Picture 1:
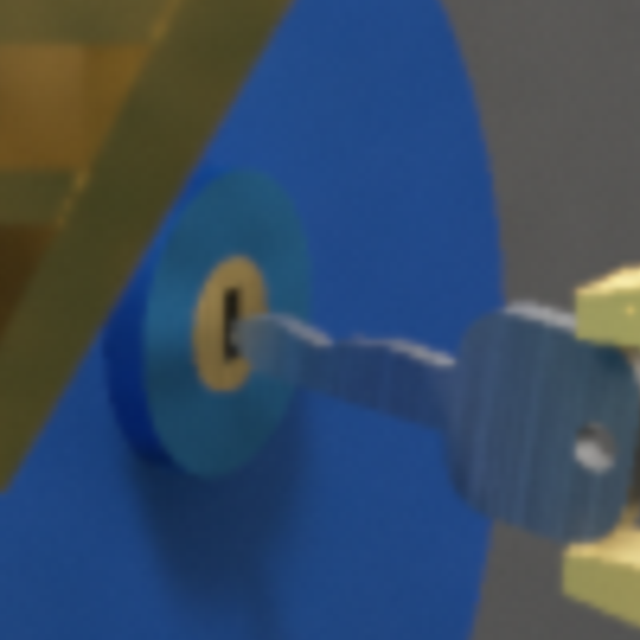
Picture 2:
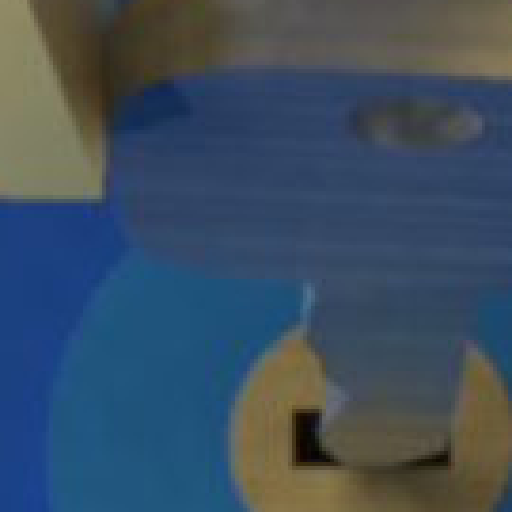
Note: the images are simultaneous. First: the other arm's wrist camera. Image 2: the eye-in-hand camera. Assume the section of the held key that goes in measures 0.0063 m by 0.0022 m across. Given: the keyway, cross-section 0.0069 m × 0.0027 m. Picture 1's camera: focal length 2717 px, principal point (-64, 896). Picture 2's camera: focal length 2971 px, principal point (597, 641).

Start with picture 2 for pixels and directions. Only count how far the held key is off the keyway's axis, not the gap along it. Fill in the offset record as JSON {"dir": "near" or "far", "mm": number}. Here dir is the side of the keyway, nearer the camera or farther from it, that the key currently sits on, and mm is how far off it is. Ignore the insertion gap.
{"dir": "near", "mm": 1}

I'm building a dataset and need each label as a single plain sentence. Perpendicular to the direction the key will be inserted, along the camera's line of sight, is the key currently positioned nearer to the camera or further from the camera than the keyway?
It is positioned nearer to the camera.

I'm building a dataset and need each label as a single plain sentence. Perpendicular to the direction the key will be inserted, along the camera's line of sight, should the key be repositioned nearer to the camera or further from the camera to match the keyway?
It should be repositioned further from the camera.

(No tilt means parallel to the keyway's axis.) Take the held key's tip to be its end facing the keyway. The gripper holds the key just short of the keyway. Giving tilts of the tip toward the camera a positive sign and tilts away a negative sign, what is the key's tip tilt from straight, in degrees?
-7°

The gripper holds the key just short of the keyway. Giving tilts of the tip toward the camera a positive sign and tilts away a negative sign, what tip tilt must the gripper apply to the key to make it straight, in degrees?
+7°

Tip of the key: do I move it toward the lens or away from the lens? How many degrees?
Toward the lens, 7°

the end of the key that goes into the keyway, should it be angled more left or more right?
right

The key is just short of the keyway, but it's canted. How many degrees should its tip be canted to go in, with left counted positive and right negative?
-5°
